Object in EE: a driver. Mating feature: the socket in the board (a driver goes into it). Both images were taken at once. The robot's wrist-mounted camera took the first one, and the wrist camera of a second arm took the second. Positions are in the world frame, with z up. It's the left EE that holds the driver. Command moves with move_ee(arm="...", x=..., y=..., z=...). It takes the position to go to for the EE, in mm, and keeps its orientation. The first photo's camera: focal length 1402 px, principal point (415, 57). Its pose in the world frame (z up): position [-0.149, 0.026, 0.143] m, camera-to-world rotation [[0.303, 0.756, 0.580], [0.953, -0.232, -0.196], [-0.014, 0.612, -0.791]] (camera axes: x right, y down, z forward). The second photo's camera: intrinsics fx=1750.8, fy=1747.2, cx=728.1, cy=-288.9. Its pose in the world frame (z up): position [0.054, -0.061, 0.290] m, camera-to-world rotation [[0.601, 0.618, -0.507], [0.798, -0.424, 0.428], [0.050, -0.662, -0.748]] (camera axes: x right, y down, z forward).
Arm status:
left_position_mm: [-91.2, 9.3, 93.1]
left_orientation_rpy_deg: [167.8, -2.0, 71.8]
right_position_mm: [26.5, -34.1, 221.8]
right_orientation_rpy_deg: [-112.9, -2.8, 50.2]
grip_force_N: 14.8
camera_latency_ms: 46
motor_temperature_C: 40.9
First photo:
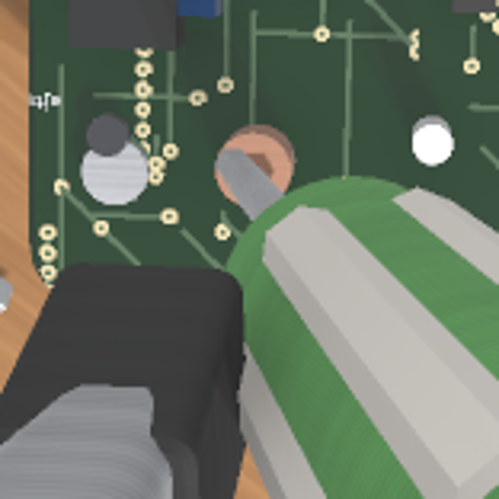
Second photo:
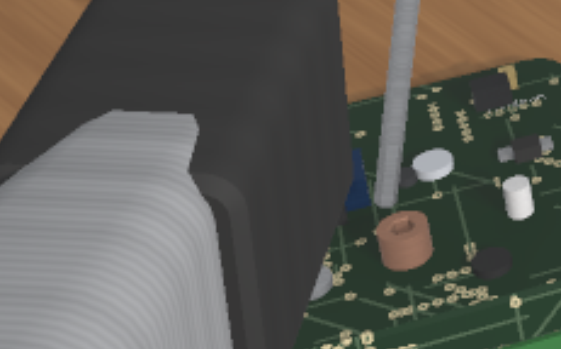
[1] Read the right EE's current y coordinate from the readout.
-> -34.1
